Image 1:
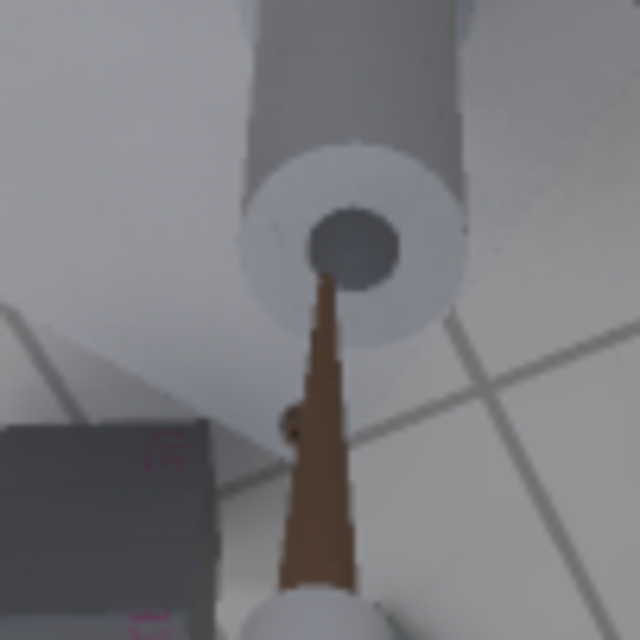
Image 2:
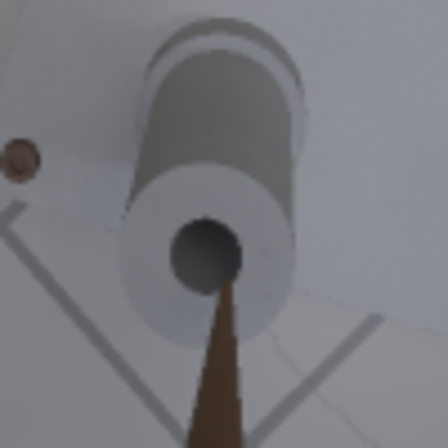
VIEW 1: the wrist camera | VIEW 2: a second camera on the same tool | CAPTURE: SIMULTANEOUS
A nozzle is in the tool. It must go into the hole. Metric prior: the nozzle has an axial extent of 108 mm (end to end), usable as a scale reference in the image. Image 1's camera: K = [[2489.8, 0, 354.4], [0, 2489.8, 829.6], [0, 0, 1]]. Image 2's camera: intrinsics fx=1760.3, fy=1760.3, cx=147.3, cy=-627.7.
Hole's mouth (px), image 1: [353, 250]
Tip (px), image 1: [326, 278]
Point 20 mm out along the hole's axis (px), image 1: [351, 378]
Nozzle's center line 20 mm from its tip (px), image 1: [322, 413]
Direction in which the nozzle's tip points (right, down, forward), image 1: [0.01, -0.67, 0.74]
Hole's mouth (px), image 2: [206, 256]
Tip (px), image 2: [226, 285]
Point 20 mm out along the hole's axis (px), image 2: [197, 332]
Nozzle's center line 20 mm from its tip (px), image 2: [220, 369]
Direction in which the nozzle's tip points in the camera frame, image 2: [0.07, 0.13, 0.99]
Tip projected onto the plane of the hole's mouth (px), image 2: [228, 261]
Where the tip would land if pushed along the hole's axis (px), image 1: [327, 237]
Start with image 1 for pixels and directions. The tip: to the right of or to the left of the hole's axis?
Left
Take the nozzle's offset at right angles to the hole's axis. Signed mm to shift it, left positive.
-2.2 mm
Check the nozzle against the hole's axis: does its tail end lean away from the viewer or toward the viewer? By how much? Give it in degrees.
0 degrees
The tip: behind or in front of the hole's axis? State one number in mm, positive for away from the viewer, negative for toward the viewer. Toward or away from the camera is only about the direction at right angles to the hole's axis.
-1.1
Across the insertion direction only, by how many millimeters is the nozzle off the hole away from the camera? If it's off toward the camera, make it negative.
-1.1 mm
